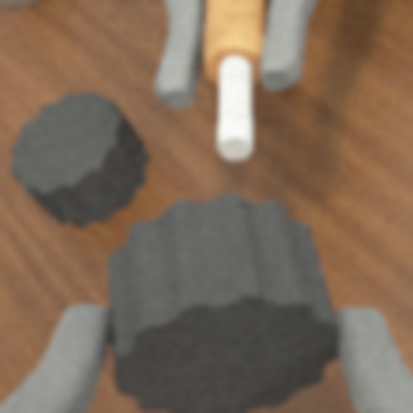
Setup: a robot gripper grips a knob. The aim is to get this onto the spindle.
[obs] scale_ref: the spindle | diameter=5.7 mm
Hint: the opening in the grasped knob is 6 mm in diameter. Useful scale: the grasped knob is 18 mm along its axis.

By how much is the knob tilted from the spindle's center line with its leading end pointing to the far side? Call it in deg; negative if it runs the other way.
0
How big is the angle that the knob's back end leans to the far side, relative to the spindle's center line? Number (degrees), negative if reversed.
0
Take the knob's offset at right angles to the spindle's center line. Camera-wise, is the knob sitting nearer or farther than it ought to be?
farther
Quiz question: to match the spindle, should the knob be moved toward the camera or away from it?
Toward it
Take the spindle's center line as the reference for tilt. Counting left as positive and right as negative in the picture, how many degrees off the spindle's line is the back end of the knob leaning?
-9°
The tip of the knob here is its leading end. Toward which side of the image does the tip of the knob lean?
Left
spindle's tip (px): [235, 148]
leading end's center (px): [212, 264]
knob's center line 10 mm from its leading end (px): [221, 318]
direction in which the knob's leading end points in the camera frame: [-0.16, -0.72, 0.67]
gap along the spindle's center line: 24.2 mm
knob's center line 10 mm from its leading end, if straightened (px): [211, 318]
